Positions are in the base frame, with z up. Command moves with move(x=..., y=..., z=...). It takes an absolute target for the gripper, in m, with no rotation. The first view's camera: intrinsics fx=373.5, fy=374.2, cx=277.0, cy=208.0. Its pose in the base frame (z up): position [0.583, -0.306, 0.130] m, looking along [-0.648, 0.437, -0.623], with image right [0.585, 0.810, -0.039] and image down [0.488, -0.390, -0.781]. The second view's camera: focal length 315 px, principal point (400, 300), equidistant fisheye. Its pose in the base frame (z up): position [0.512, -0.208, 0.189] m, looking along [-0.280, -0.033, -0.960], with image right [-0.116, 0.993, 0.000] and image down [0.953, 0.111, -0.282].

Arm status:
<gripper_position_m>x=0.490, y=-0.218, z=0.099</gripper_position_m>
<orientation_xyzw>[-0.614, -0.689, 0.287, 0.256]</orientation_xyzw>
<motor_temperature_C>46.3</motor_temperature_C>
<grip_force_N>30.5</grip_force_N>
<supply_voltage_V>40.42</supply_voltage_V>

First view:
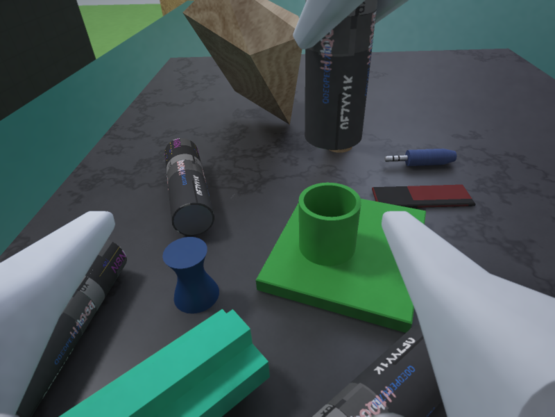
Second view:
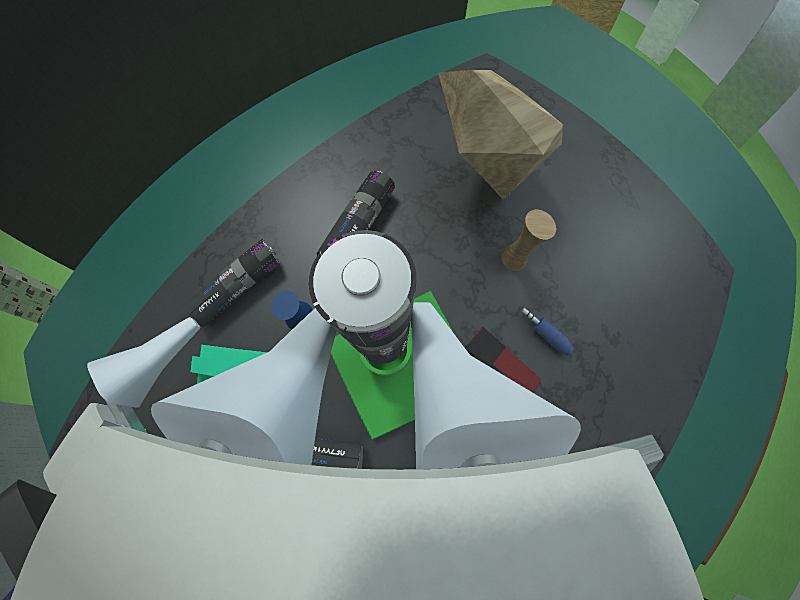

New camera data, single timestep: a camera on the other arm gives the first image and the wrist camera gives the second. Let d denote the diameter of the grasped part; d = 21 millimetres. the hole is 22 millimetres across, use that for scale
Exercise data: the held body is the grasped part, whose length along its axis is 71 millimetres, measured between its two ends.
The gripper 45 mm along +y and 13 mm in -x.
move(x=0.477, y=-0.173, z=0.099)
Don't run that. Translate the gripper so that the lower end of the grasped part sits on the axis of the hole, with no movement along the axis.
move(x=0.490, y=-0.218, z=0.099)
